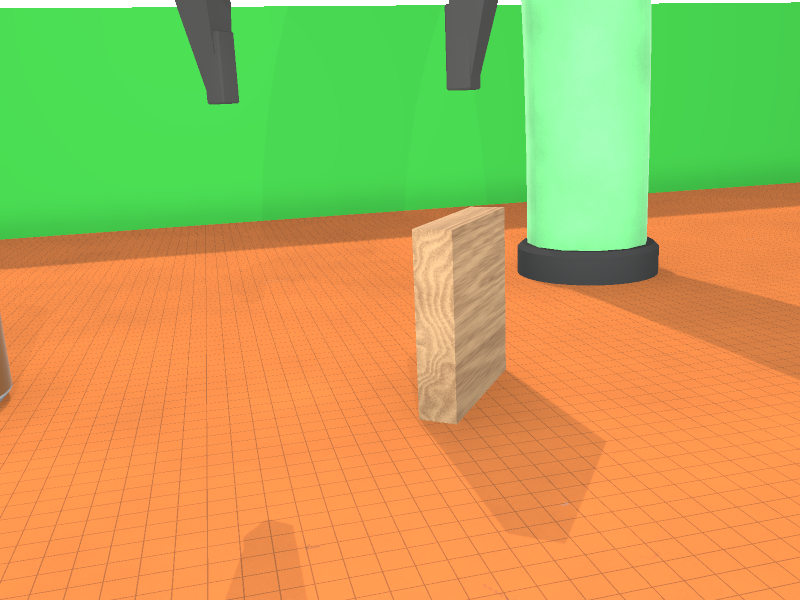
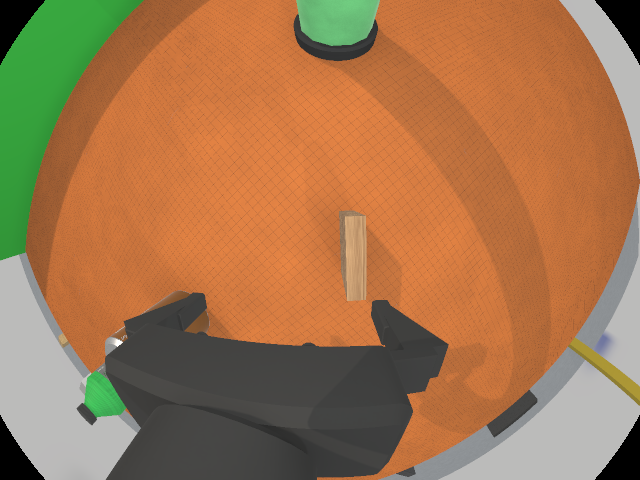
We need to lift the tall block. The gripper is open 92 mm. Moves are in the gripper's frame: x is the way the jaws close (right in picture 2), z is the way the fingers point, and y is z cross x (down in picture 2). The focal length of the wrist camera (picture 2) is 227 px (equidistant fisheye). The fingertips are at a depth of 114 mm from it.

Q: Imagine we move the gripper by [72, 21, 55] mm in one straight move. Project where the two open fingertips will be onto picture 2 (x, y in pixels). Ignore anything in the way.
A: [330, 299] and [438, 295]

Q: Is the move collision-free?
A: Yes
